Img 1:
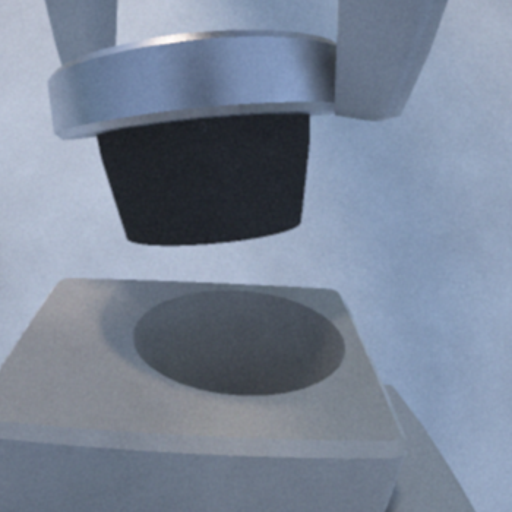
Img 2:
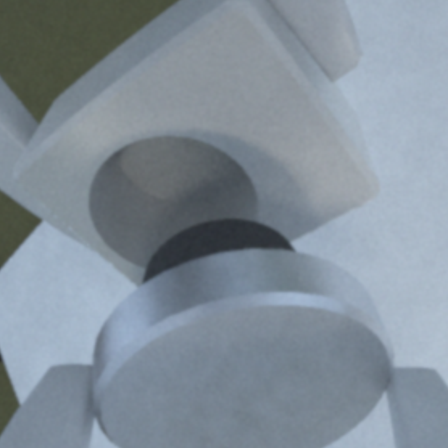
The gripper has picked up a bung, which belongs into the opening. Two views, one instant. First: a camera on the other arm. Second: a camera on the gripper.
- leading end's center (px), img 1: (213, 226)
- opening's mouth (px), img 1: (239, 333)
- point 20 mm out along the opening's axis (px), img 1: (248, 197)
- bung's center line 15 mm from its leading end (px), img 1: (203, 126)
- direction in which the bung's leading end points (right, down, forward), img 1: [0.11, 0.92, 0.37]
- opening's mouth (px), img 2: (172, 211)
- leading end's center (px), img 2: (222, 281)
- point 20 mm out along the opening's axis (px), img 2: (160, 288)
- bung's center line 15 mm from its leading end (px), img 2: (237, 350)
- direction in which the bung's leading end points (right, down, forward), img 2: [-0.17, -0.72, 0.67]
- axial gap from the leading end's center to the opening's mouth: 13.0 mm
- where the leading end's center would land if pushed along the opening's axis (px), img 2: (224, 232)
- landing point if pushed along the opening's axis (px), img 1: (210, 304)
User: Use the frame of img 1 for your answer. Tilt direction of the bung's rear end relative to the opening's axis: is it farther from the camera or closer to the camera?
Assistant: farther
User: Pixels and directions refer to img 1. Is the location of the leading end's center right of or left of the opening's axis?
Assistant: left
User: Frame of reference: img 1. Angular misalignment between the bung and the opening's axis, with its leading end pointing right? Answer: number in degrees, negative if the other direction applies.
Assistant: 8
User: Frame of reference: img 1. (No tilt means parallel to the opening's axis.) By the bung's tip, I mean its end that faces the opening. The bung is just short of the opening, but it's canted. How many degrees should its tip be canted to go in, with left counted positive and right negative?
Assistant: +8°
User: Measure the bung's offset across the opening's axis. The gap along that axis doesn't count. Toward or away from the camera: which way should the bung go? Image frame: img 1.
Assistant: Toward the camera
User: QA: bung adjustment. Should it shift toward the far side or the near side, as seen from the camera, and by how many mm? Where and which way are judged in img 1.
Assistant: Near side, 9.2 mm
